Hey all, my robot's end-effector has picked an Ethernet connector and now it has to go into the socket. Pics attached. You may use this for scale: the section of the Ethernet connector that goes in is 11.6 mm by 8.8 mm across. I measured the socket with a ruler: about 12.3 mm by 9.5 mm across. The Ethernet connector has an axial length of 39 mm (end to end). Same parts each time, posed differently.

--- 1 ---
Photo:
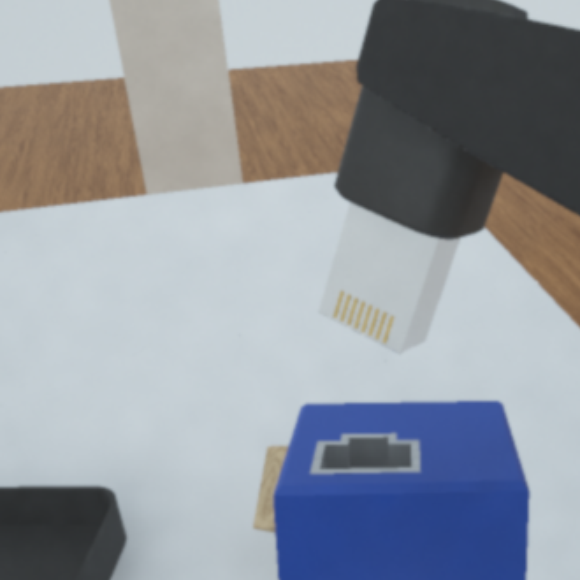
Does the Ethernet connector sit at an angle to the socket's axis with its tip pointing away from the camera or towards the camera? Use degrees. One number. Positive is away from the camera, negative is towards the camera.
+6
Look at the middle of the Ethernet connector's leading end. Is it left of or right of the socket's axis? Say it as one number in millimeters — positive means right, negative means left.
+1.0
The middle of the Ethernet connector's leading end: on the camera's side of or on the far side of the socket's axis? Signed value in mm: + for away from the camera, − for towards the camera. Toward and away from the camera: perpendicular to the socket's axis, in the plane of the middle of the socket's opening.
-8.5
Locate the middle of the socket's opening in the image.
[367, 456]
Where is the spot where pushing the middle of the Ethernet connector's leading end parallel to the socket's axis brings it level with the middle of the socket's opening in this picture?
[375, 486]

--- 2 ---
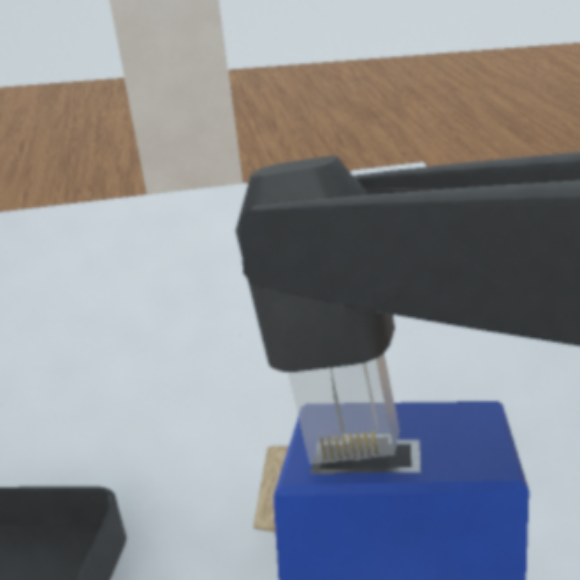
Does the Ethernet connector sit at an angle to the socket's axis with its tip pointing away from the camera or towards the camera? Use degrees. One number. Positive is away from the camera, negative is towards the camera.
+2
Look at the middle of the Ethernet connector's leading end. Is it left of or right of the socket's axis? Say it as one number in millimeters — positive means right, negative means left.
-1.5
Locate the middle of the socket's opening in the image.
[367, 456]
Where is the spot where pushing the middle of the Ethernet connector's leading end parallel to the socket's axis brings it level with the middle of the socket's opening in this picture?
[356, 456]

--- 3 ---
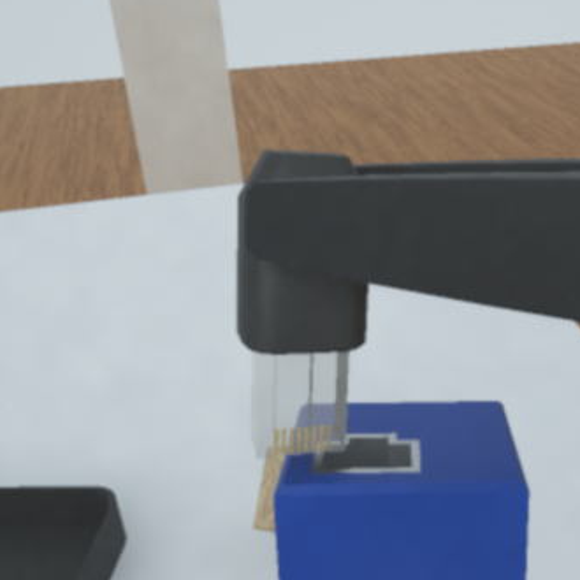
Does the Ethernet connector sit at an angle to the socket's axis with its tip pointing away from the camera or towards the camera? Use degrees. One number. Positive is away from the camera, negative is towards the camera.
-3
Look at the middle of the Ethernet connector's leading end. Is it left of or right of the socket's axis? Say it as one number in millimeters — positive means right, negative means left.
-9.3
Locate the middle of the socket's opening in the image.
[367, 456]
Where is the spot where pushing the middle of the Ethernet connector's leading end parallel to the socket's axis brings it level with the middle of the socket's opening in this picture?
[298, 459]

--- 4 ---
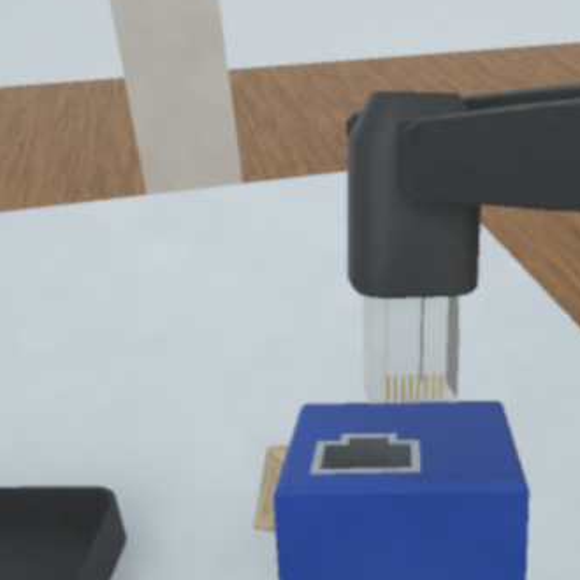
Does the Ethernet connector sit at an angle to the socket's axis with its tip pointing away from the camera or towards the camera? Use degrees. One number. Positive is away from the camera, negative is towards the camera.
-2
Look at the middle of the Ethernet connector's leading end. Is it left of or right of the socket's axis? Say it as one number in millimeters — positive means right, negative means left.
+5.9
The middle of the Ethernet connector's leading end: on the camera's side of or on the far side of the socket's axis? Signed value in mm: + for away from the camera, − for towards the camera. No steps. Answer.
-0.7
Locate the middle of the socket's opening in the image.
[367, 456]
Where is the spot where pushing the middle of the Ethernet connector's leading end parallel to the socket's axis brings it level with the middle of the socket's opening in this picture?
[409, 457]

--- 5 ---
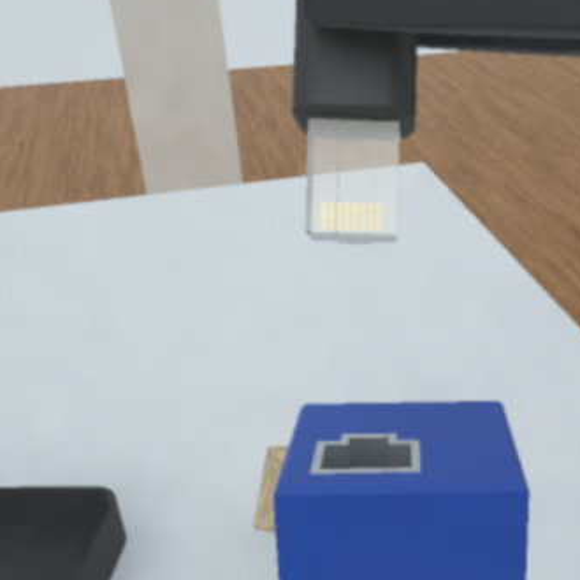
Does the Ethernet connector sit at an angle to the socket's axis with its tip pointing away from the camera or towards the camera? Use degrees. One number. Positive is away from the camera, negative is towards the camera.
-20
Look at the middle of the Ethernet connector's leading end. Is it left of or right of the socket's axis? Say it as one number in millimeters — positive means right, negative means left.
-1.1
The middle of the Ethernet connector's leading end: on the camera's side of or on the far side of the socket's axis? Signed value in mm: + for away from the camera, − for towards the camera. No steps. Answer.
+3.2
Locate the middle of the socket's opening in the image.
[367, 456]
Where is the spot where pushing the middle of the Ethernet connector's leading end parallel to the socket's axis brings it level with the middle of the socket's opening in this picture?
[358, 446]

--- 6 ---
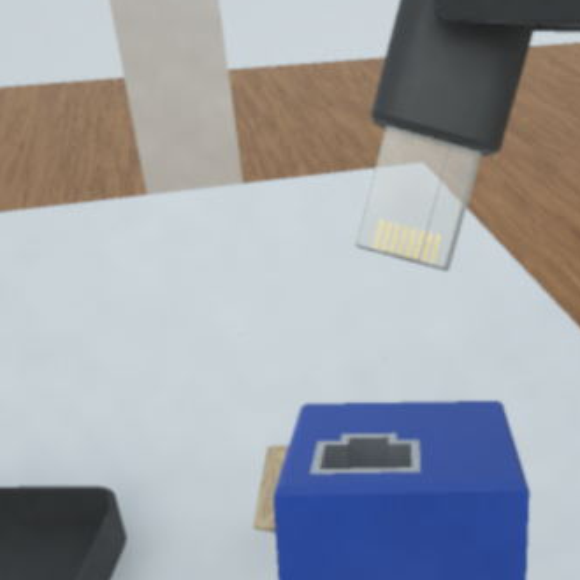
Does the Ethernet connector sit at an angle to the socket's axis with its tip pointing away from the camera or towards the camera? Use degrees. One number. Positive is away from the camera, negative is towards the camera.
-8
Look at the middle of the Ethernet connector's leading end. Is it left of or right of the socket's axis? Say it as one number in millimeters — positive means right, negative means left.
+5.0
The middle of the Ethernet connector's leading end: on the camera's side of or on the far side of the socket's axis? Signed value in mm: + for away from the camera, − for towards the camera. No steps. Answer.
-3.5
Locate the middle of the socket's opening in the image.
[367, 456]
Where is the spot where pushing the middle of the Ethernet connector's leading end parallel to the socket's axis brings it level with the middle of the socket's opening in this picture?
[404, 467]

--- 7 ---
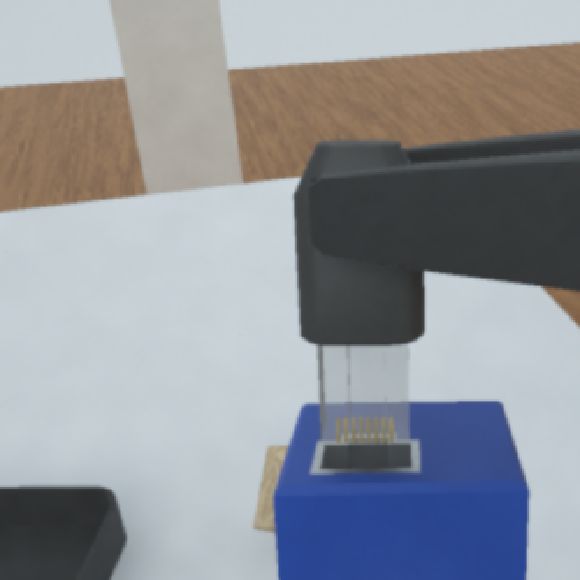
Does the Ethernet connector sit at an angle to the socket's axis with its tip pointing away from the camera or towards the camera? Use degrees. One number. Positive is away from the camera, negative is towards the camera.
0
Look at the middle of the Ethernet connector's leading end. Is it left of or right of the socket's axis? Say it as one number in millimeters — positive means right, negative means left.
0.0
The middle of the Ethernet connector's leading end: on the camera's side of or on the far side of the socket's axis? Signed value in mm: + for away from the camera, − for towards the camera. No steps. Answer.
0.0
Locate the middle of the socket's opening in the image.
[367, 456]
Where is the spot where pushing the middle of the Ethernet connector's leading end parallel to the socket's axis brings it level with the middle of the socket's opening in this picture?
[367, 456]

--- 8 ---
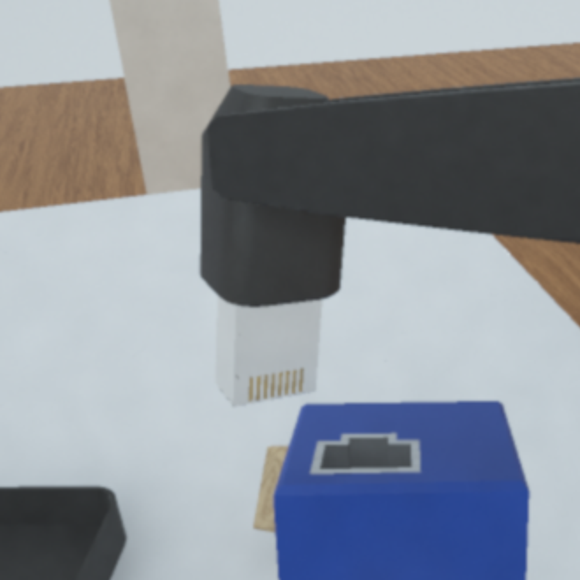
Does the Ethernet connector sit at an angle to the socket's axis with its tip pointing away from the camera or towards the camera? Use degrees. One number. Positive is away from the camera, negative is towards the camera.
+7
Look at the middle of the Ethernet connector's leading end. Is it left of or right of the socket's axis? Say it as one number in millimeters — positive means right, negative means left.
-13.2
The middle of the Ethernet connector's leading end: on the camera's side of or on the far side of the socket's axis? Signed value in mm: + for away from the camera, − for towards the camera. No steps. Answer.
+2.4
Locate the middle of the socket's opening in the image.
[367, 456]
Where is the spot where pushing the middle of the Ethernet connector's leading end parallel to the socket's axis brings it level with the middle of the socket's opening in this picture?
[270, 455]
